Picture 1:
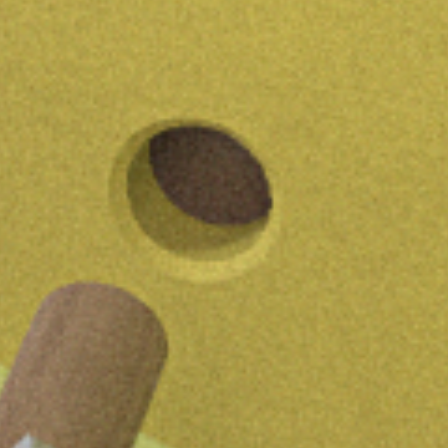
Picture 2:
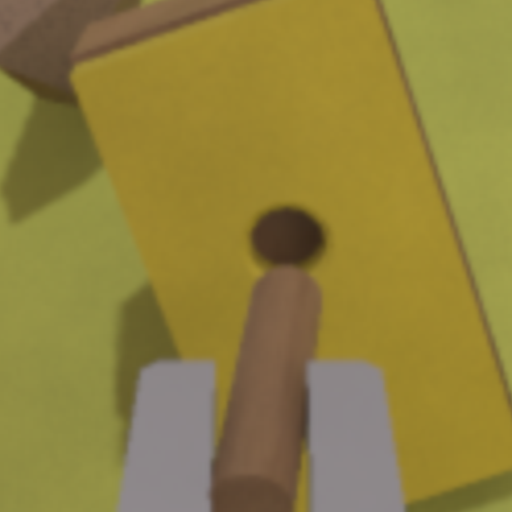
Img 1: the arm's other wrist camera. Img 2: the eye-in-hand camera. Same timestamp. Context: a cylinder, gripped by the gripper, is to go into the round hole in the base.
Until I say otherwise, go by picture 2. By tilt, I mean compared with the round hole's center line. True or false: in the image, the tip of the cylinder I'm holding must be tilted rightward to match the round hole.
False

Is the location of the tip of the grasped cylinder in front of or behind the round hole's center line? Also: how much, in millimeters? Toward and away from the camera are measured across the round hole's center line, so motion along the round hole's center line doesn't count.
0.3 mm in front

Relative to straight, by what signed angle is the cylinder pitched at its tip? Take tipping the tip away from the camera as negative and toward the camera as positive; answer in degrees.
+7°
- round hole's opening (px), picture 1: (194, 200)
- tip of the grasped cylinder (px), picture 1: (100, 338)
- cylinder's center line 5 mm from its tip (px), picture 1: (74, 399)
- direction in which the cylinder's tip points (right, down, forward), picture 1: [0.28, -0.53, 0.80]
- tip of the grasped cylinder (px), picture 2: (286, 298)
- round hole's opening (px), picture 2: (287, 246)
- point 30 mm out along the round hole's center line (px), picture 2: (292, 354)
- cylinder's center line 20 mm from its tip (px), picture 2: (267, 407)
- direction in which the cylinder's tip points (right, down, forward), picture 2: [0.10, -0.38, 0.92]
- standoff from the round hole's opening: 16.6 mm
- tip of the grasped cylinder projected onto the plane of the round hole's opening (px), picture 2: (284, 243)
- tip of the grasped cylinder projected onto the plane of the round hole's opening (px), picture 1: (187, 200)
